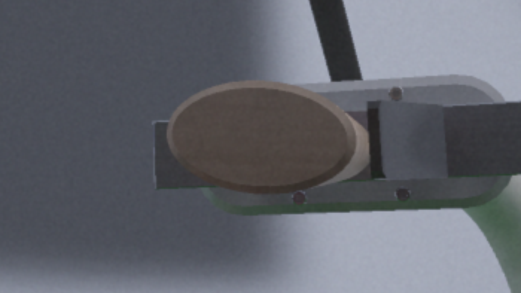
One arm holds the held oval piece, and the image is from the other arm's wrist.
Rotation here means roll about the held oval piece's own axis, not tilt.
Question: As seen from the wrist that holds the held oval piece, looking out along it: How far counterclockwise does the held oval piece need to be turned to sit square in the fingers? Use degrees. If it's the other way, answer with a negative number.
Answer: -6
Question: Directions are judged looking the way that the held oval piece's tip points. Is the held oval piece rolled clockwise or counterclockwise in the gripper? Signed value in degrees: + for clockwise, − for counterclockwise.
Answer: -6
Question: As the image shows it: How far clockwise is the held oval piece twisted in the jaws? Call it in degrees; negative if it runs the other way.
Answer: +6
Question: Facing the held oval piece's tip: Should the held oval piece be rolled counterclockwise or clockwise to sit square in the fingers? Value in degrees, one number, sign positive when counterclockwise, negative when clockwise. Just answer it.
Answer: +6
